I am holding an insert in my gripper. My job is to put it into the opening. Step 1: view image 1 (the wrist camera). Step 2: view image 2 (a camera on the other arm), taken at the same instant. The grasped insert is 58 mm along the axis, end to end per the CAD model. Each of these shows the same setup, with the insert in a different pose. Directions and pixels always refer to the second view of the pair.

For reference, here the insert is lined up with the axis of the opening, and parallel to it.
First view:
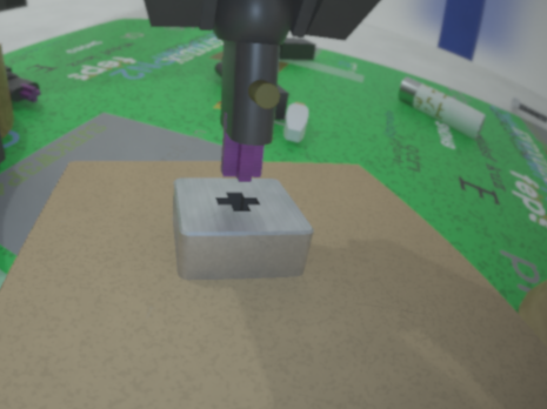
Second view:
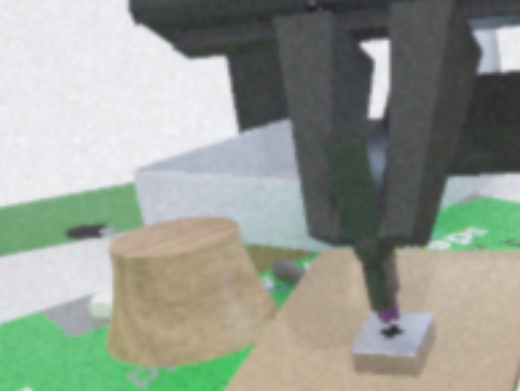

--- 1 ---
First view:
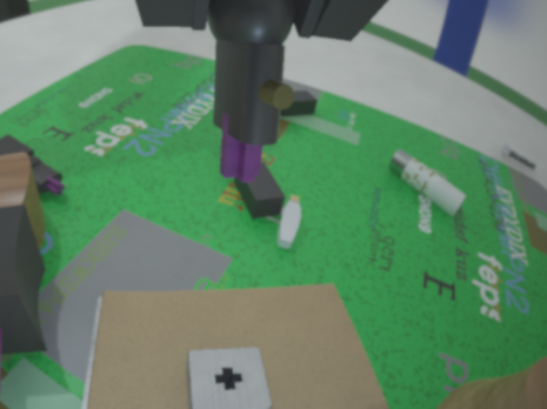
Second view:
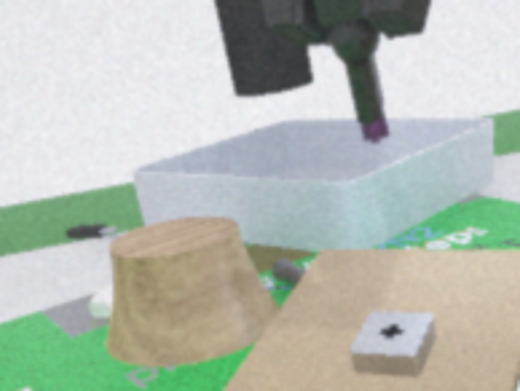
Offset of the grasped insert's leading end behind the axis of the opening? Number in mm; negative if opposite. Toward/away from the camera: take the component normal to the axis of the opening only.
-2

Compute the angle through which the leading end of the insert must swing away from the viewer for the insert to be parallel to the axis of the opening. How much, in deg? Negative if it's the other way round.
-5

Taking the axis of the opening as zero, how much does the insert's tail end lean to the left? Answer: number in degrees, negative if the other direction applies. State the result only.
+2

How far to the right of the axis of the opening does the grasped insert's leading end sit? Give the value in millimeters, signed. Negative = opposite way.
+5

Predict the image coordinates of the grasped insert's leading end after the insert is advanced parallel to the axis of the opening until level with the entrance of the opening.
(410, 332)

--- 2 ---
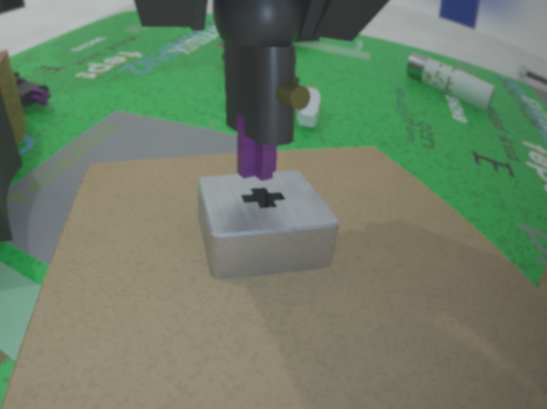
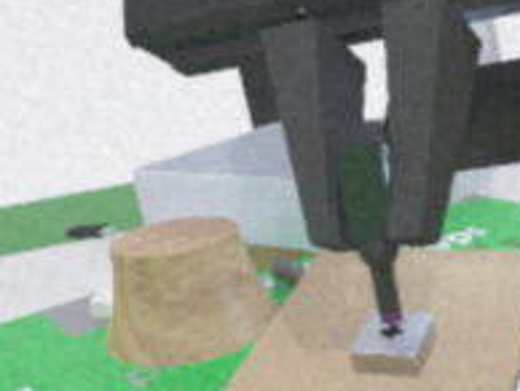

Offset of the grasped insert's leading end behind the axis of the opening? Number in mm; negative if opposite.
-1

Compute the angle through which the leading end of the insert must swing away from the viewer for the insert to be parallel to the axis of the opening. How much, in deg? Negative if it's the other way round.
0

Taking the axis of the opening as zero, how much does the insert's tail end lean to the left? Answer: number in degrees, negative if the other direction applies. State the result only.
0

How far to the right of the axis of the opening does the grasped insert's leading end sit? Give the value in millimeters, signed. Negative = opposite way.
+1

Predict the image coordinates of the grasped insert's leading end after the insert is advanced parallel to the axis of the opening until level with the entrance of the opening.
(394, 333)
